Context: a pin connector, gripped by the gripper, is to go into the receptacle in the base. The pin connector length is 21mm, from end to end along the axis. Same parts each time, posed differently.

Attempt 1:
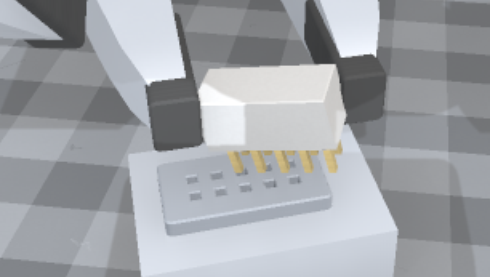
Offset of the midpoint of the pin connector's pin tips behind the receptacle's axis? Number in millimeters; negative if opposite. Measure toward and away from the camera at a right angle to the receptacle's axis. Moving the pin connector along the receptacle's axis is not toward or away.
1.9
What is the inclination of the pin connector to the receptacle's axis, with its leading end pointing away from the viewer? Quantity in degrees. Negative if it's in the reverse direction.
2
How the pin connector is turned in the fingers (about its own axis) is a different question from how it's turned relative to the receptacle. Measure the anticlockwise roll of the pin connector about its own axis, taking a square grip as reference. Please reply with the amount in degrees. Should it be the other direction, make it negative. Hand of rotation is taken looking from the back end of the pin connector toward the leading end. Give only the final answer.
-27
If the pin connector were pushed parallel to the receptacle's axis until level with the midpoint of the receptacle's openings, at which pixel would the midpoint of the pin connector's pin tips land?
(288, 171)

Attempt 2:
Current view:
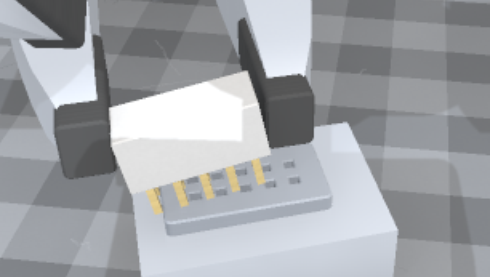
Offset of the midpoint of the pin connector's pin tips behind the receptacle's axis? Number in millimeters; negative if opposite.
-5.5
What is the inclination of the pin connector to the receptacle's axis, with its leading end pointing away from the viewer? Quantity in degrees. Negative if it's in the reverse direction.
1
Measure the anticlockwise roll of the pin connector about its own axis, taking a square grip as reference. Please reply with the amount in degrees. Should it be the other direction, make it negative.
0
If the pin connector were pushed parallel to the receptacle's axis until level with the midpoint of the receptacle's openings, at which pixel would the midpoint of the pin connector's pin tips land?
(209, 200)

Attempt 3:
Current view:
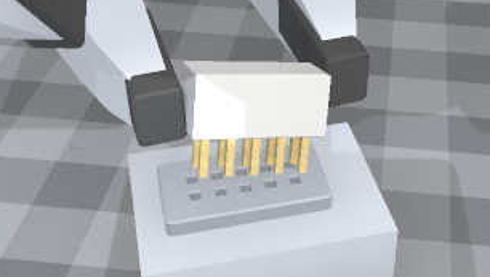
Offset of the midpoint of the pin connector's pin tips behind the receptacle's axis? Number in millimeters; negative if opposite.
-2.7
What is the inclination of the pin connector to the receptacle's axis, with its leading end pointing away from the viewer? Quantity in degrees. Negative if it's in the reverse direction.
-21
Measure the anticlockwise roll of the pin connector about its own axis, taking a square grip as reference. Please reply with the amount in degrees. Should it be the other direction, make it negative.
2
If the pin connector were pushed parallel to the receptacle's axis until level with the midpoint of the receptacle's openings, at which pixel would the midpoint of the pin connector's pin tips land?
(250, 187)

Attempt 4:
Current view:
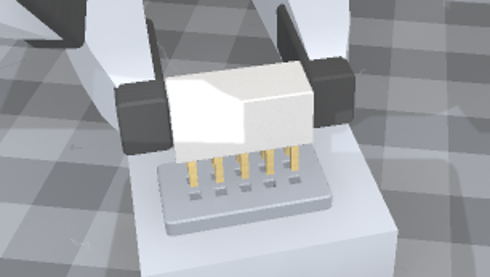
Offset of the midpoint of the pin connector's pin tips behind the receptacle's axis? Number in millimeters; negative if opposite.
0.0
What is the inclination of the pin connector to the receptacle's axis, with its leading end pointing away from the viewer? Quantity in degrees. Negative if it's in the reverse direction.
0
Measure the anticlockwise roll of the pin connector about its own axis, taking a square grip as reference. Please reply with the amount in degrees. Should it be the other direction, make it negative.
0
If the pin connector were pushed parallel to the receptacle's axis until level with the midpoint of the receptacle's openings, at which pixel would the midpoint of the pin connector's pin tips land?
(243, 179)

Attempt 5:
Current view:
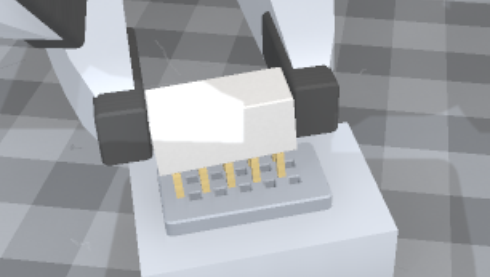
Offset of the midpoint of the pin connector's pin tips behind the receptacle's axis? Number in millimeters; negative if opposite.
-1.3
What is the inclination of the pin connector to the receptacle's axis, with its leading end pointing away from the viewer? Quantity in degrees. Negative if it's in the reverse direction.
0
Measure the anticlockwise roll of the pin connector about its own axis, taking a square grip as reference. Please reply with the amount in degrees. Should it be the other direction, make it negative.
0
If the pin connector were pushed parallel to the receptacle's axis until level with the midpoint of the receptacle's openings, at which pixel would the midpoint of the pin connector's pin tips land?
(229, 184)

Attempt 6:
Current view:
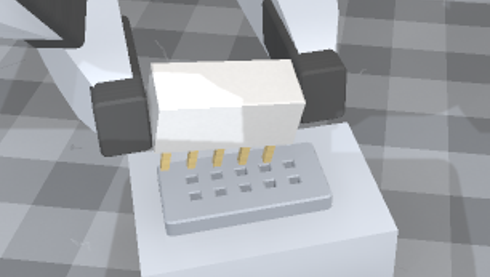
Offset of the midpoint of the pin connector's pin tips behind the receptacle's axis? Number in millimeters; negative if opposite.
0.0
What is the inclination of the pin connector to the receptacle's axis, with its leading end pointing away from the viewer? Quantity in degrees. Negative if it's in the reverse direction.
12
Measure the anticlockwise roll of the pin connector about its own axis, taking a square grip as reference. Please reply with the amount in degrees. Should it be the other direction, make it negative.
-1
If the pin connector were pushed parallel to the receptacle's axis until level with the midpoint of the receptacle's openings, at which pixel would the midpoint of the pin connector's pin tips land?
(216, 181)
